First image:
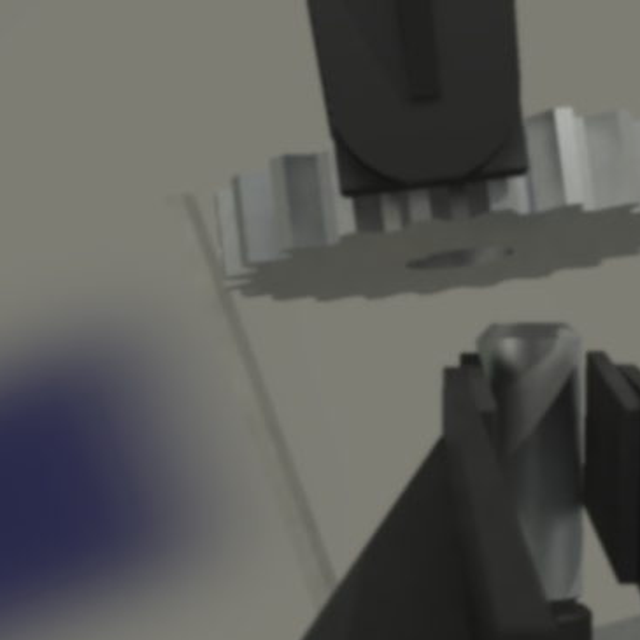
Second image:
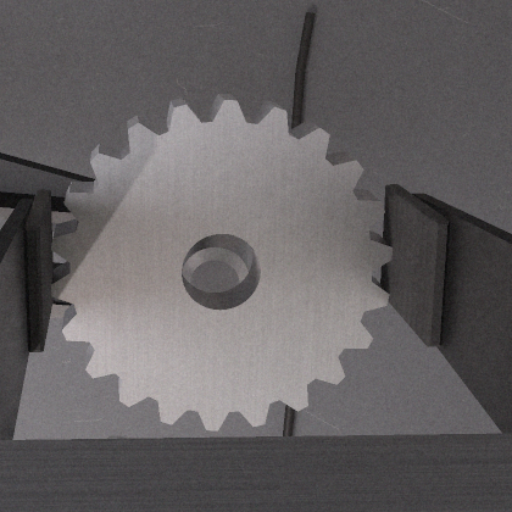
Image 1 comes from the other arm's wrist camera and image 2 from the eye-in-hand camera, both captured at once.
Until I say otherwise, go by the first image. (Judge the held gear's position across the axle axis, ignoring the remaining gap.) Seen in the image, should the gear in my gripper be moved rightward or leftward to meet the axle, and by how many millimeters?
Rightward, 8.1 mm
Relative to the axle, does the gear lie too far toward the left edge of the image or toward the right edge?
It lies too far toward the left edge.
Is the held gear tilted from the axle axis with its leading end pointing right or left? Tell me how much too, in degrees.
Right, 7 deg
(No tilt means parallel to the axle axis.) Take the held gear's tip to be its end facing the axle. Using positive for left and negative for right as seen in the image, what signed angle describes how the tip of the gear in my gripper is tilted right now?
-7°
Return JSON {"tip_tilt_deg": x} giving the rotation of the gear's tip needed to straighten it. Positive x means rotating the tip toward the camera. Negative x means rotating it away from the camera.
{"tip_tilt_deg": -6}
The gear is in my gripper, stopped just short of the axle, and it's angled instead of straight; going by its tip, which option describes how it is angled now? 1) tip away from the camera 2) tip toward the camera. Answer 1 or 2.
2
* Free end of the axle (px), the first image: (528, 323)
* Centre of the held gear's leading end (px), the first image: (459, 258)
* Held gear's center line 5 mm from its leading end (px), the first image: (454, 217)
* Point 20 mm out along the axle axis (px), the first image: (526, 153)
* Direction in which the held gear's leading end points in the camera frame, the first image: [0.12, 0.99, -0.05]
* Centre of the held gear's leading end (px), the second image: (215, 256)
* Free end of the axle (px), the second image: (214, 283)
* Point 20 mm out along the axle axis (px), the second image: (213, 329)
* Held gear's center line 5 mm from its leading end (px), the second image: (218, 264)
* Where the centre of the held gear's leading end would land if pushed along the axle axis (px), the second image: (215, 241)
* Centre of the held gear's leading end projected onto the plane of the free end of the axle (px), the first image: (460, 324)
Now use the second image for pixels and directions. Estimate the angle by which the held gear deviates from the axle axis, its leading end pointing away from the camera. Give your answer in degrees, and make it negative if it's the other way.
6
